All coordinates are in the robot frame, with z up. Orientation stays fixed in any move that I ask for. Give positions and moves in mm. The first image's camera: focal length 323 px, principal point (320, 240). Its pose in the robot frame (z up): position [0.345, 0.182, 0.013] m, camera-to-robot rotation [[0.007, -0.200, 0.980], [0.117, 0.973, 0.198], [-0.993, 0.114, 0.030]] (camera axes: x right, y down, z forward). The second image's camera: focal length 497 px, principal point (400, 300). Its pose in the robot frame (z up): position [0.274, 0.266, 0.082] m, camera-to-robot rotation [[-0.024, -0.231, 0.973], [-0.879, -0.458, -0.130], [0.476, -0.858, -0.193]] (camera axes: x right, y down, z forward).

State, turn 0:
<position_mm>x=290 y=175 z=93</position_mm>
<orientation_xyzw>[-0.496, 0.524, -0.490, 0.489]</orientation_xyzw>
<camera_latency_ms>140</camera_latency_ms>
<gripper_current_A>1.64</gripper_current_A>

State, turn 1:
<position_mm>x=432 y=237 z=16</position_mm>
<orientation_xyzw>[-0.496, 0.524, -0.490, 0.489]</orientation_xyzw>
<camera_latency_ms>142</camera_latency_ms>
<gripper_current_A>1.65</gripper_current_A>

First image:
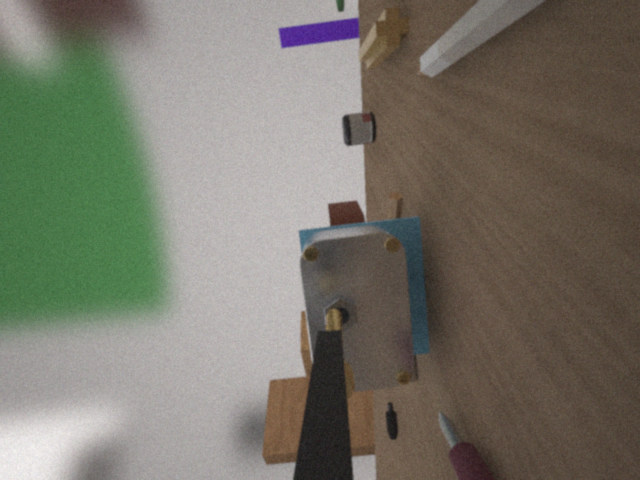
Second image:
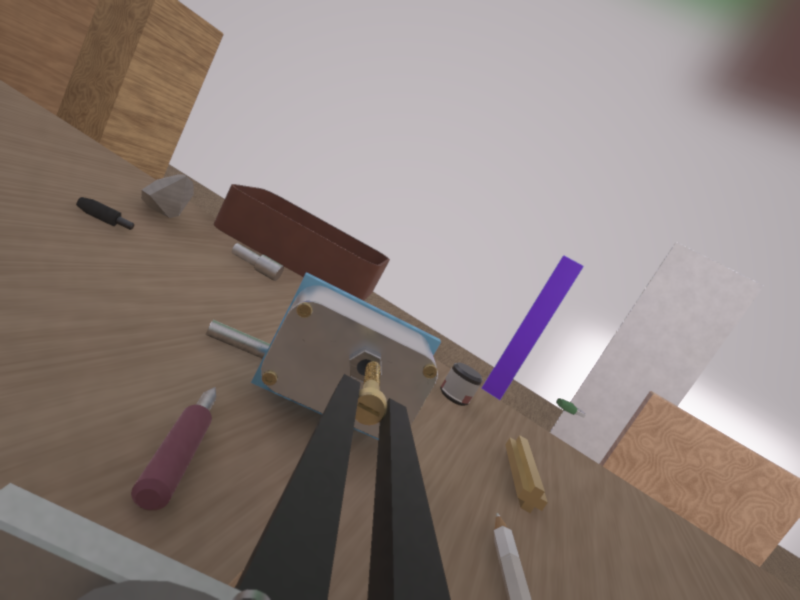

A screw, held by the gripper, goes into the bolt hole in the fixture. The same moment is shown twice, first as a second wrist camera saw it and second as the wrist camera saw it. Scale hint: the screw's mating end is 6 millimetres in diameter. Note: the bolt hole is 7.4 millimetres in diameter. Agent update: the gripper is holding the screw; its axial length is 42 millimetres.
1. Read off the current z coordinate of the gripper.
16 mm
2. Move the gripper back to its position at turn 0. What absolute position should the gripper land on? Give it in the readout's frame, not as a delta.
x=290 y=175 z=93
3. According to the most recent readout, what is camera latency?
142 ms
